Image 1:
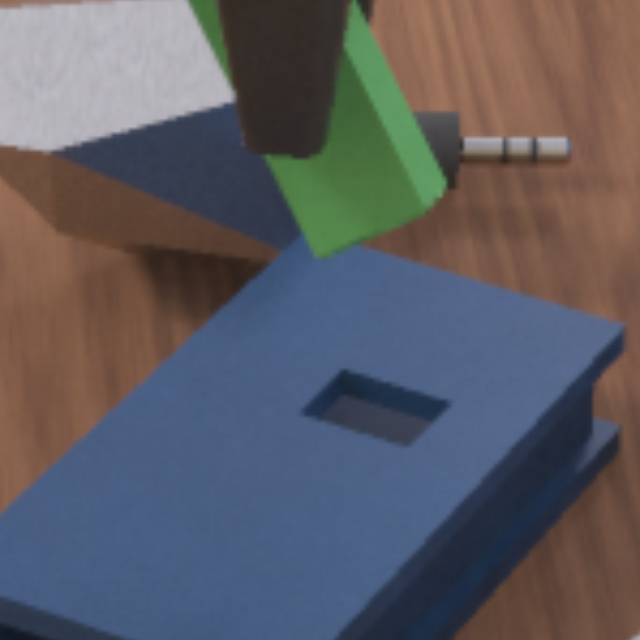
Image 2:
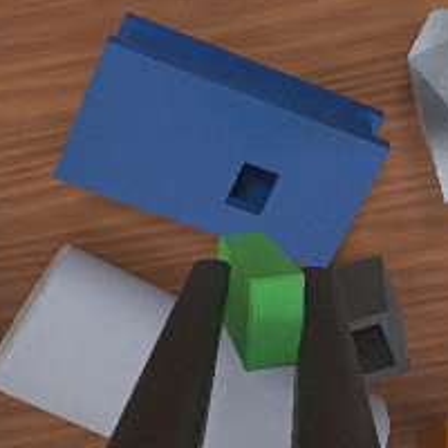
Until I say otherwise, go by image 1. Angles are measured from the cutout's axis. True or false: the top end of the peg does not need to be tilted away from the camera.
True
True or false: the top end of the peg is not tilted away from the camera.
False
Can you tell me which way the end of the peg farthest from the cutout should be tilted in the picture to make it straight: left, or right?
Right
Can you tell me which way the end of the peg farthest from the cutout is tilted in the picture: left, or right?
Left
